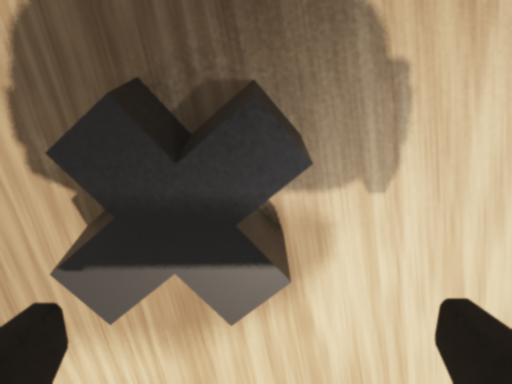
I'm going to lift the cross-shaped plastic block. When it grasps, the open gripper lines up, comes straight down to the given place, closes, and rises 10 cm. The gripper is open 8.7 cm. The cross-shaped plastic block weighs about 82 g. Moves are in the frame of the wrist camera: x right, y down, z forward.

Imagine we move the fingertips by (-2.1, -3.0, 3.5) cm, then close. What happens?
It's held firmly, and lifts cleanly.
